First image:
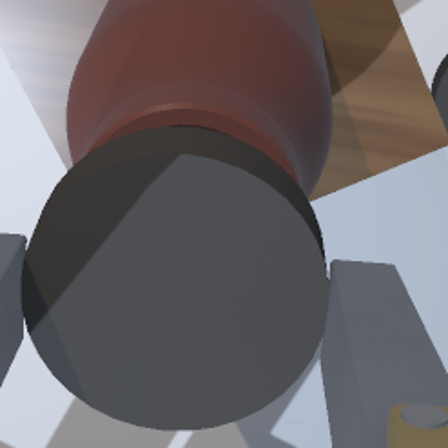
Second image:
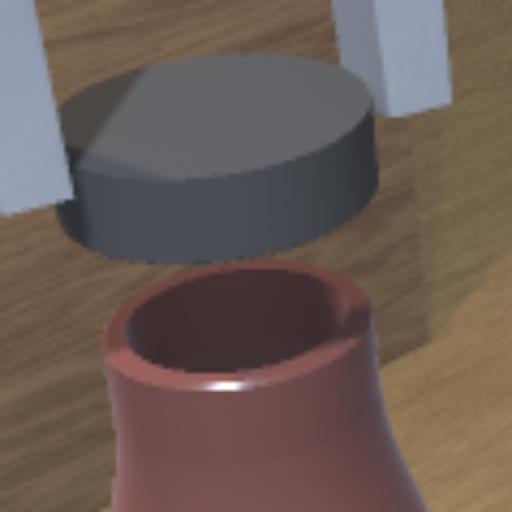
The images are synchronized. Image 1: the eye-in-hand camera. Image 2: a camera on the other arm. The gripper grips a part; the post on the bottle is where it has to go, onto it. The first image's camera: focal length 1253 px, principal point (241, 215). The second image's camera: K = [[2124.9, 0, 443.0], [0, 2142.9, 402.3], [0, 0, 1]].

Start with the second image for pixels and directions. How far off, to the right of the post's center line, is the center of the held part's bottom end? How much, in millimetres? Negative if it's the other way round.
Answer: 0
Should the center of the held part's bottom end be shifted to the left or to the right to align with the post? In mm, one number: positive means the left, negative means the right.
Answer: 0
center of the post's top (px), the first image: (186, 215)
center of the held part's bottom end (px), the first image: (179, 263)
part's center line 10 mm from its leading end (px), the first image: (175, 294)
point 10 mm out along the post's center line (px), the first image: (183, 240)
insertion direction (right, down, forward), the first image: [0.01, -0.39, 0.92]
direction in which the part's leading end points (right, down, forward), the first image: [0.01, -0.39, 0.92]
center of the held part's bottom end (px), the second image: (218, 194)
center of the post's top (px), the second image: (236, 318)
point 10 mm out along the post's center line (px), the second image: (227, 252)
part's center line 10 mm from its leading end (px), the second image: (208, 123)
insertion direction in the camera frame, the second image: [0.08, 0.87, 0.49]
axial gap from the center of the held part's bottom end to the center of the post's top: 18 mm
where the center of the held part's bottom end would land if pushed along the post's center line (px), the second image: (236, 318)
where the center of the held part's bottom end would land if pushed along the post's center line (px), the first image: (186, 215)
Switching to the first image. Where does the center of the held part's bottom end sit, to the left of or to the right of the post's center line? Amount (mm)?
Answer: 0 mm
